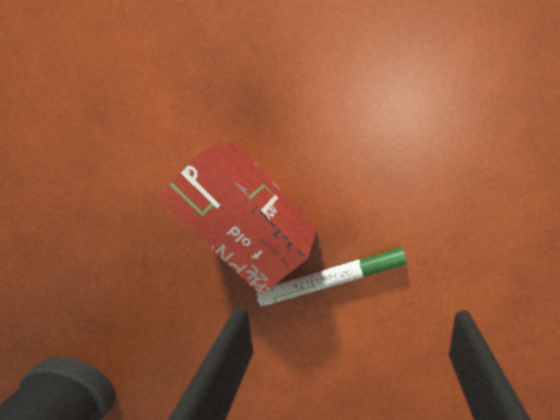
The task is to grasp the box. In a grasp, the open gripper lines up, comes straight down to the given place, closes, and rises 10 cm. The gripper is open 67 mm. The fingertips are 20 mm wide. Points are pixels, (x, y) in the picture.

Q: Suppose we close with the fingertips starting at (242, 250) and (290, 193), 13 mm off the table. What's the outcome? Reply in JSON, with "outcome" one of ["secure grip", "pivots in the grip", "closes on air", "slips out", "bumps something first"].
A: {"outcome": "secure grip"}
